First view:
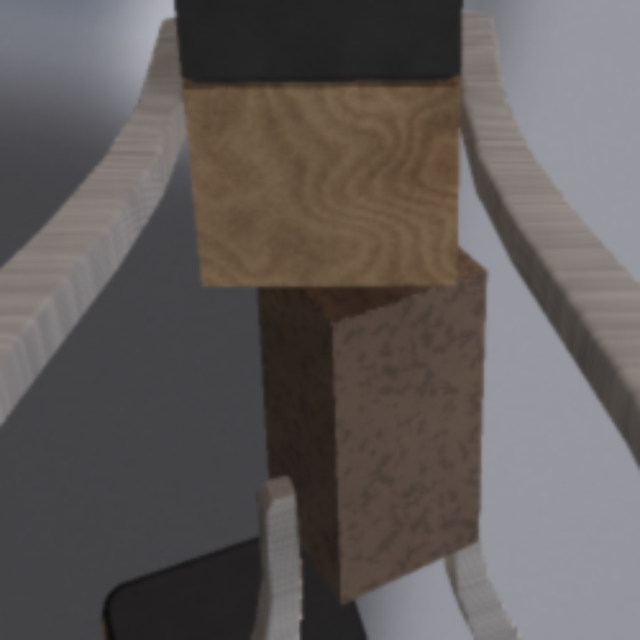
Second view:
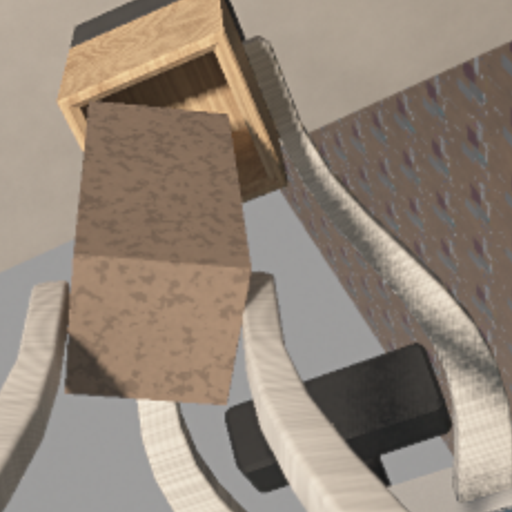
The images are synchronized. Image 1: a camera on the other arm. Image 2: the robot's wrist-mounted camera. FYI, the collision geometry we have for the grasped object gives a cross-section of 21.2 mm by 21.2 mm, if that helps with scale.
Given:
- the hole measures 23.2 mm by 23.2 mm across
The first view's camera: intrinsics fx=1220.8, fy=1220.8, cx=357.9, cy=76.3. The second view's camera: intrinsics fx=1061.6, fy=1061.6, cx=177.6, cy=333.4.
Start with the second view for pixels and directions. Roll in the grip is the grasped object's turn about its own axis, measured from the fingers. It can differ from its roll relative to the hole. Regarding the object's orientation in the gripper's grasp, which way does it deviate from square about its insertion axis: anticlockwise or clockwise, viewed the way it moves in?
Clockwise
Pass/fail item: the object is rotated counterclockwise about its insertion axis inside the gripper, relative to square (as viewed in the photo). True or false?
False
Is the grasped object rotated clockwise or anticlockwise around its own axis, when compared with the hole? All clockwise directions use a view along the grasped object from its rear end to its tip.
clockwise
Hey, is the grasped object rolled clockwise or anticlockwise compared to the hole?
clockwise
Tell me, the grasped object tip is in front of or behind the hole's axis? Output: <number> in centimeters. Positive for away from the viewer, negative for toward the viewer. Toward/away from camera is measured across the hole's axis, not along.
0.18
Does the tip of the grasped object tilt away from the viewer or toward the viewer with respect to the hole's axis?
toward
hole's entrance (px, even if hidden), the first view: (333, 216)
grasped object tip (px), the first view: (367, 252)
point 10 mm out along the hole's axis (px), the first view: (335, 282)
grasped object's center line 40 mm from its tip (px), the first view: (371, 498)
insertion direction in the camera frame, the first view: [-0.02, -0.89, -0.47]
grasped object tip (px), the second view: (152, 169)
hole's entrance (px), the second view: (175, 145)
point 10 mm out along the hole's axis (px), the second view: (175, 172)
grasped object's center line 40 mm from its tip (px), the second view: (153, 314)
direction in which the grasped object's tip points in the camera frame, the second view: [-0.03, -0.59, 0.81]
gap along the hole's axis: 0.54 cm
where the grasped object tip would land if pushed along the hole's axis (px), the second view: (152, 155)
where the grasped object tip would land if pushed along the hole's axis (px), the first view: (366, 216)
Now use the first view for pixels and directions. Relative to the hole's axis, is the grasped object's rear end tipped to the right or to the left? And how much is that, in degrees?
0°
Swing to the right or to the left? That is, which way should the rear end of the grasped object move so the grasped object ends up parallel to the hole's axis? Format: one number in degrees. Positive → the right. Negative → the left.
0
